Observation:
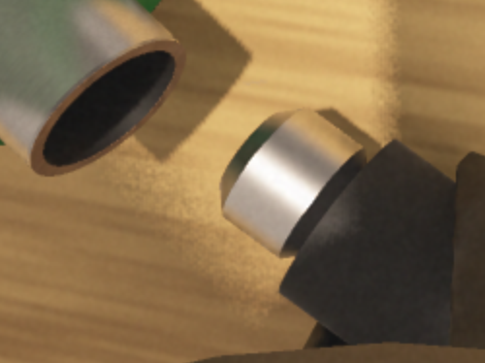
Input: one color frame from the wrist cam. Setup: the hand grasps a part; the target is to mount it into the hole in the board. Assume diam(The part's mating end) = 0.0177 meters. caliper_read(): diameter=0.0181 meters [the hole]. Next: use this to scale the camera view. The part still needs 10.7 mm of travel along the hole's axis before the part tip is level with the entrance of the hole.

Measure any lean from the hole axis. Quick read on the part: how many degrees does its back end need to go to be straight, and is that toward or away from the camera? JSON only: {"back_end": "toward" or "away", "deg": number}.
{"back_end": "toward", "deg": 2}
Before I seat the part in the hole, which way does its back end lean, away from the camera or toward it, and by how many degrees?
Away from the camera, by 2 degrees.
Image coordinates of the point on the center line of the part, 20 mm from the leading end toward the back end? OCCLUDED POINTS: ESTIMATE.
[377, 243]
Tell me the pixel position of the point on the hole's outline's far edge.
[133, 126]
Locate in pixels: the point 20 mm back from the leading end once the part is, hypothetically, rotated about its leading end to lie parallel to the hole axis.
[362, 259]
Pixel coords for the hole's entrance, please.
[111, 108]
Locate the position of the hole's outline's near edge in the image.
[86, 87]
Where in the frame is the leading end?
[251, 150]
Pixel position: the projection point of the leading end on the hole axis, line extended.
[178, 174]
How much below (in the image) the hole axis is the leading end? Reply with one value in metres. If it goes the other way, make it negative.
-0.0079
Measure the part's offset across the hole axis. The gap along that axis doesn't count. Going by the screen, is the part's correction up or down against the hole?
The correction is down on the screen.
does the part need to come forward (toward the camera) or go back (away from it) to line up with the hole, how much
forward, 14.1 mm
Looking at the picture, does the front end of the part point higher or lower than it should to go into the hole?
lower
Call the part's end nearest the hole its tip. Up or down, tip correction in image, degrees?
Up 8°
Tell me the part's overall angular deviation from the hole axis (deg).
8
